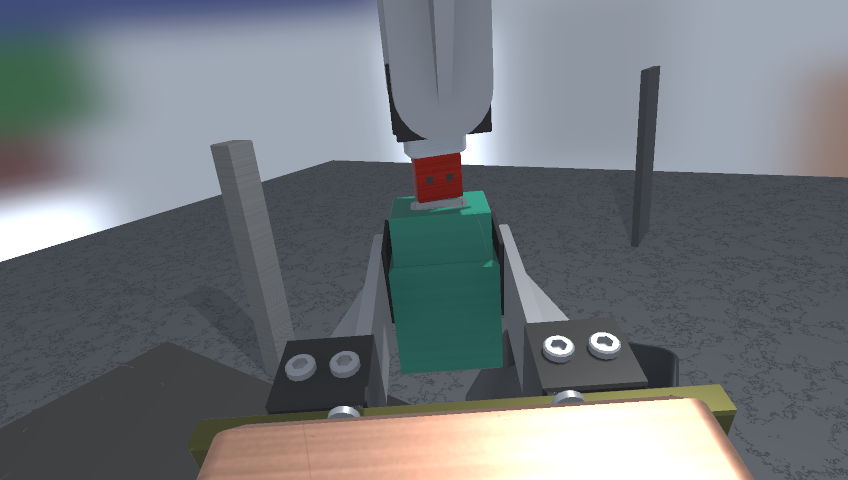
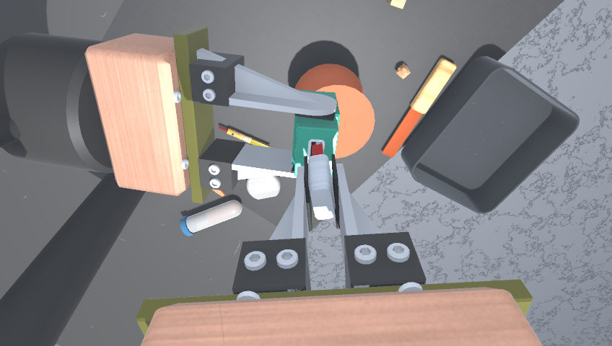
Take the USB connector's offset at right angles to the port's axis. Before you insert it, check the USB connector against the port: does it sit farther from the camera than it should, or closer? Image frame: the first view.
Farther

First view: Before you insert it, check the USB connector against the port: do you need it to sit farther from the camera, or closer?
Closer
